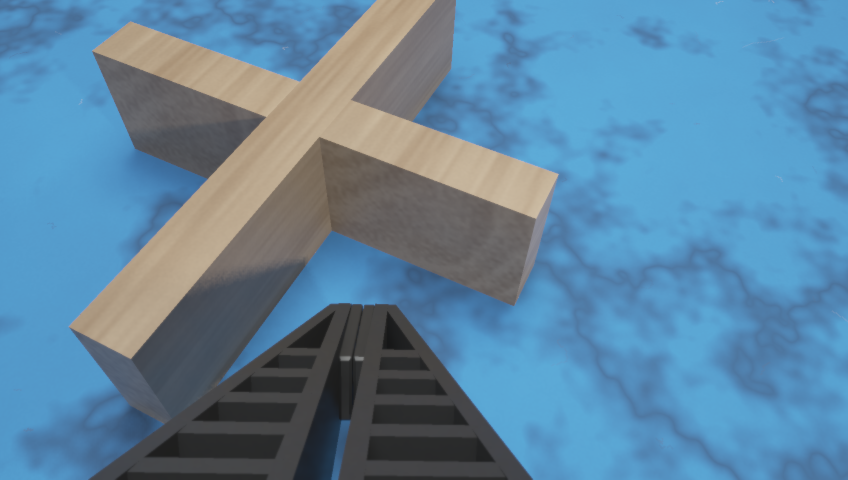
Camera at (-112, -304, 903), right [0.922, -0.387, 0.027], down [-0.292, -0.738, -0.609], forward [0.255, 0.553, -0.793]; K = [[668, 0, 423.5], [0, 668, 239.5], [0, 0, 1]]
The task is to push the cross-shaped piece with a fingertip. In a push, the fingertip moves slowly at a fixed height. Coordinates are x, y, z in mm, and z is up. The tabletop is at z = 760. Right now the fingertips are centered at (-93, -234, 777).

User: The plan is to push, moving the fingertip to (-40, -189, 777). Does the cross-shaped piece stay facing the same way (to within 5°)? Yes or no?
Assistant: No
